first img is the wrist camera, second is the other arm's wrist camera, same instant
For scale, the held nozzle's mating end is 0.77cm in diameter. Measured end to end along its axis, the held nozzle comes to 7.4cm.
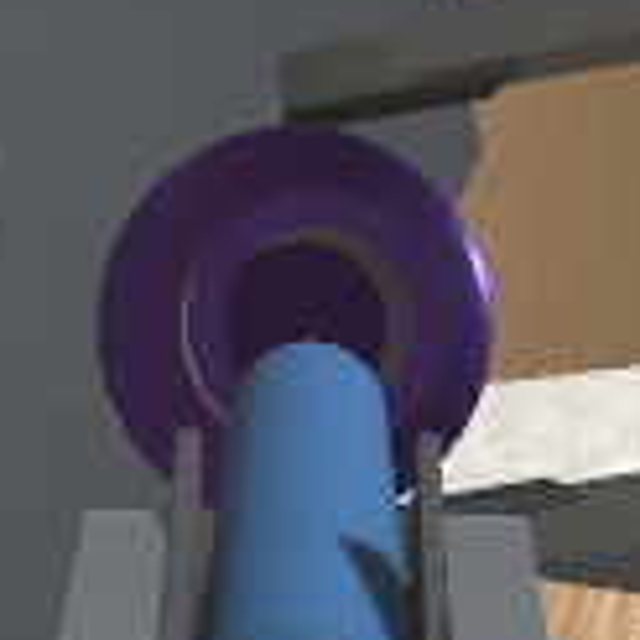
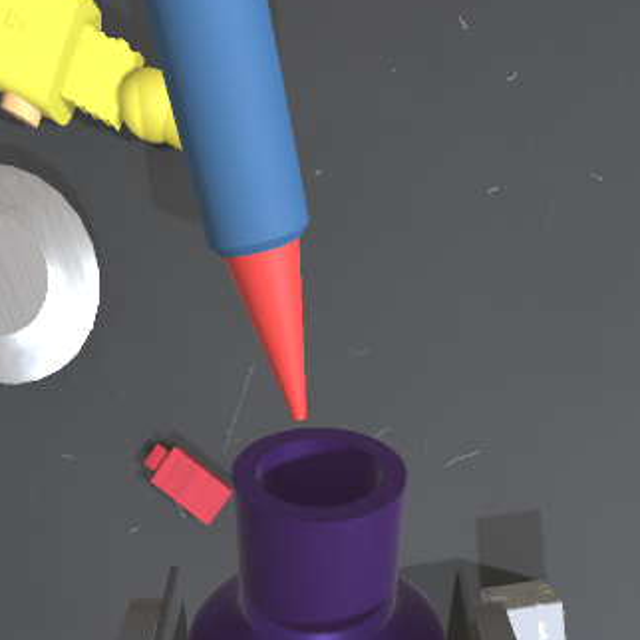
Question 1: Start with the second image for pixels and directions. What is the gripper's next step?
Tilt the held nozzle's tail end 12° to the right and 7° toward the viewer, pivoting on its tip. Then slide it straight in.
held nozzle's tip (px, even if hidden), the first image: (309, 355)
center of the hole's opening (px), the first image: (318, 322)
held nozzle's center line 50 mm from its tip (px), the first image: (305, 567)
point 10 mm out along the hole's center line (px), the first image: (329, 319)
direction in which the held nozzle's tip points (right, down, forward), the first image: [0.03, -0.37, 0.93]
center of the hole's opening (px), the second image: (319, 471)
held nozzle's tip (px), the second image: (299, 417)
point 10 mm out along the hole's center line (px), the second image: (319, 387)
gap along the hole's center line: 6 mm
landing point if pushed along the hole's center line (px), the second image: (299, 464)
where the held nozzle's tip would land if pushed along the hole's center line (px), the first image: (303, 355)
